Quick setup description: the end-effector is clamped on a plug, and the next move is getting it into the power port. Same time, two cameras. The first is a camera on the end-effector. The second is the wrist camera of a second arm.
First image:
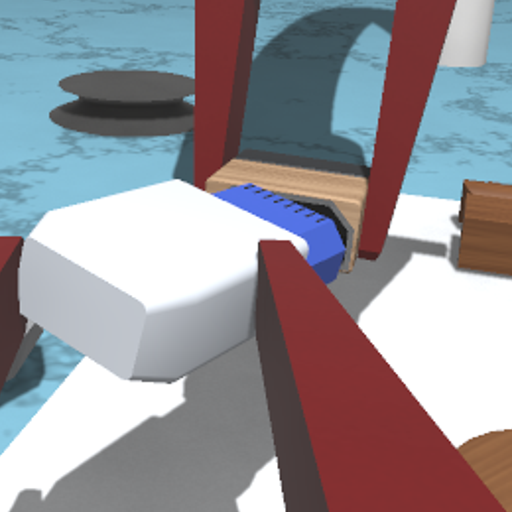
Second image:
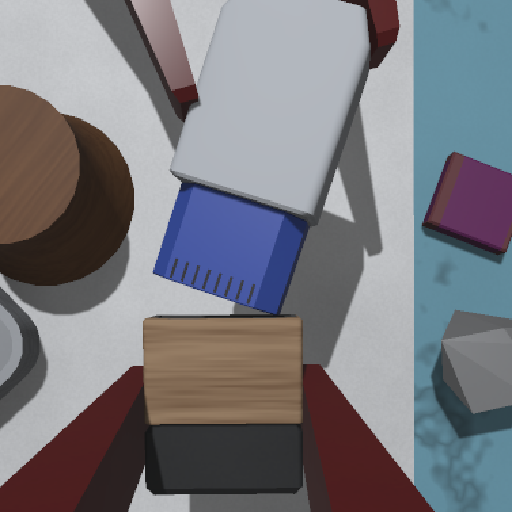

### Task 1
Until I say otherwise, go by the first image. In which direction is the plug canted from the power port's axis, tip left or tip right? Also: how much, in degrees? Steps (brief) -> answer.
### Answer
Tip at [283, 225]
50 mm back along its center line: [88, 301]
If it were straight, that would be at [207, 336]
The difference has a component of 126.2 px left
At about 7.81 px/mm, that's 126.2 / 7.81 = 16.2 mm
Its tail end leans asin(16.2 / 50) = 19° that way, so its tip points right
=> right, 19°

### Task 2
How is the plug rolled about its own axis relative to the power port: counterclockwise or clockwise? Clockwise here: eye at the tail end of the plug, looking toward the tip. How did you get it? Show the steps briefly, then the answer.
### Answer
Across its tip, its midline runs from [276, 249] to [291, 200]
Matched to the power port, that would run from [280, 251] to [287, 199]
So it's rolled about 10° clockwise
=> clockwise

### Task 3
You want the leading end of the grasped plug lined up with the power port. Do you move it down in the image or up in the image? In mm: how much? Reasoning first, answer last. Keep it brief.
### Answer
Tip at [283, 225], power port at [277, 225]
Gap along the axis ≈ 4.1 mm
Pushed straight in, it lands at [288, 219]
Its miss has a component of 7.0 px up in the image
Scale that way ≈ 5.47 px/mm
Offset = 7.0 / 5.47 = 1.3 mm
=> down, 1.3 mm

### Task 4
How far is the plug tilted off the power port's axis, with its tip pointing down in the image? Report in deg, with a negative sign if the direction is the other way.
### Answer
2
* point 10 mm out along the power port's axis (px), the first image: [266, 241]
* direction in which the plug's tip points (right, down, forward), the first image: [0.59, -0.15, 0.80]
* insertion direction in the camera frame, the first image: [0.29, -0.21, 0.93]
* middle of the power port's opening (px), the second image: [224, 316]
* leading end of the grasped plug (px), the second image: [214, 294]
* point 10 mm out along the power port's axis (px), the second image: [223, 261]
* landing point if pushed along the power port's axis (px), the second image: [214, 317]

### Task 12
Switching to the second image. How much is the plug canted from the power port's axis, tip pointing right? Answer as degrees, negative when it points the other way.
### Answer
-19

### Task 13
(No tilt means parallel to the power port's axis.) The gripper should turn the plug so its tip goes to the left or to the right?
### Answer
So the tip goes to the right.
